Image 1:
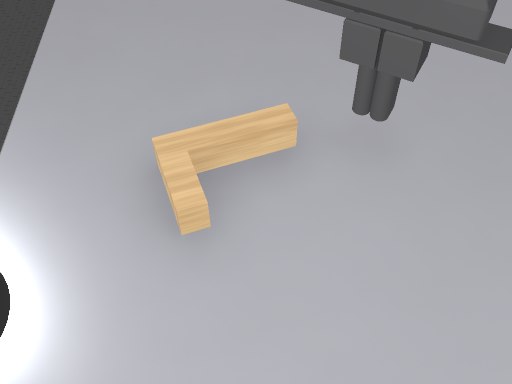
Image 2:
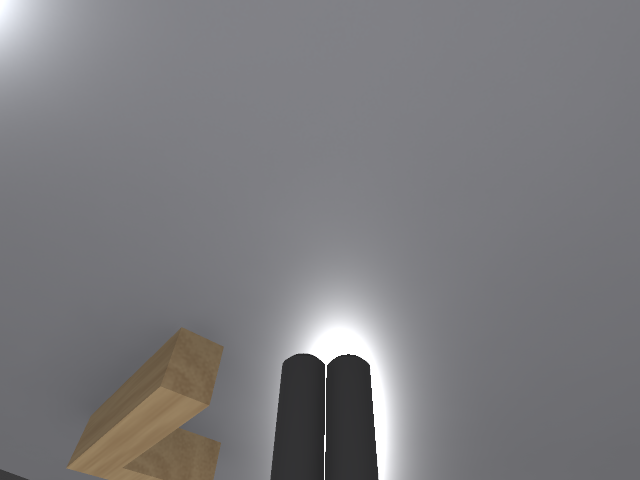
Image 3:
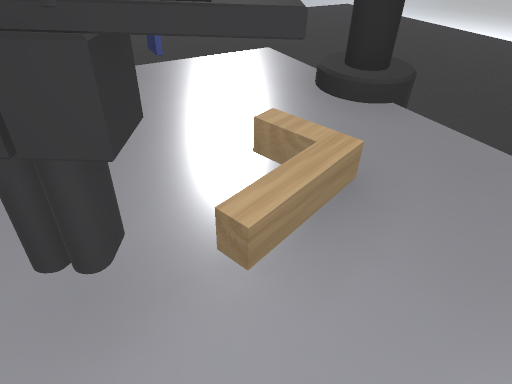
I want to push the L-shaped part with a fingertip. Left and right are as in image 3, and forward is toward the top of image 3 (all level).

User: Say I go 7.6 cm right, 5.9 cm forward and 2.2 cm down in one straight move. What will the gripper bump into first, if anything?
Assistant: The L-shaped part
